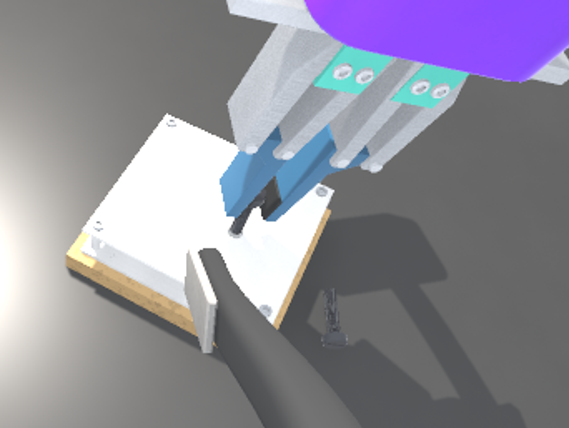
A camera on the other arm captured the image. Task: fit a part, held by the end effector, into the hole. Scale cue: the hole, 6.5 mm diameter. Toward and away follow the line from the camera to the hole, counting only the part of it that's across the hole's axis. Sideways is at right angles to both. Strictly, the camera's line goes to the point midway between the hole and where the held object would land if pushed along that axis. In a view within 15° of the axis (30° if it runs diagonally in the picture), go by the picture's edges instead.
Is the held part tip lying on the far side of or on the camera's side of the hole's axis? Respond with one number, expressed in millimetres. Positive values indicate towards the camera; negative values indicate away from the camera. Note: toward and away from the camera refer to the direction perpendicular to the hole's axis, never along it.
-1

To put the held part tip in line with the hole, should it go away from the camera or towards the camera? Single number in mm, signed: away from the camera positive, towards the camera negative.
-1
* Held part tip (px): [235, 229]
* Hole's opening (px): [234, 232]
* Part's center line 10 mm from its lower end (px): [241, 217]
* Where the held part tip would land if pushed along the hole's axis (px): [235, 230]
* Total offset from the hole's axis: 1 mm
